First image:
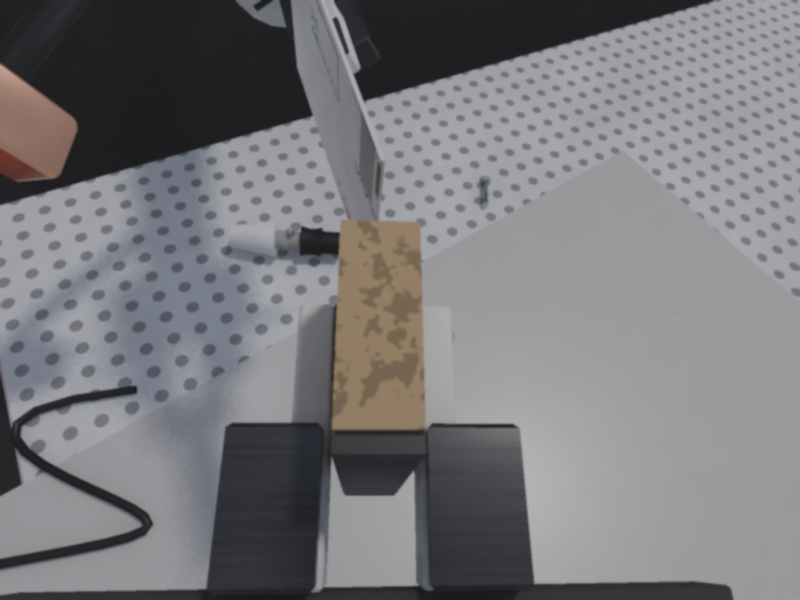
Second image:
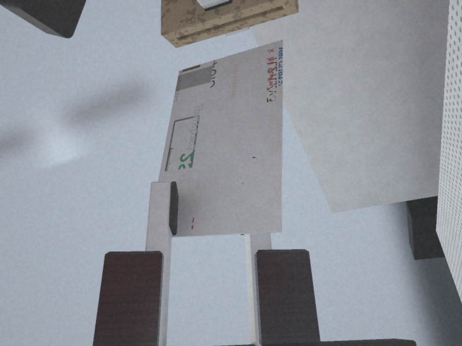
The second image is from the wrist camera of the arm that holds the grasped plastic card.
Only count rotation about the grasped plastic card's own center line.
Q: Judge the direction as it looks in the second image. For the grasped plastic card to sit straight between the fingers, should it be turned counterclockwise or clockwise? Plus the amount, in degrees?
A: clockwise, 30 degrees
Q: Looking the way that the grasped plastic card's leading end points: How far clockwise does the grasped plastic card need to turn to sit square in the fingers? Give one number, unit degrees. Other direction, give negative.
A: 30
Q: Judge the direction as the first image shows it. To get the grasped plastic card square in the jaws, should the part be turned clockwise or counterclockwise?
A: counterclockwise
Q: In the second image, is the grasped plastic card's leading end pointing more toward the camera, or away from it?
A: away
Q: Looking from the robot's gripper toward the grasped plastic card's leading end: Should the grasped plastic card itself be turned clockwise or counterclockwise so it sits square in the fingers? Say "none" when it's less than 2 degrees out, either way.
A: clockwise
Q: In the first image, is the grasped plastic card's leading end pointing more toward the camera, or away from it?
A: toward
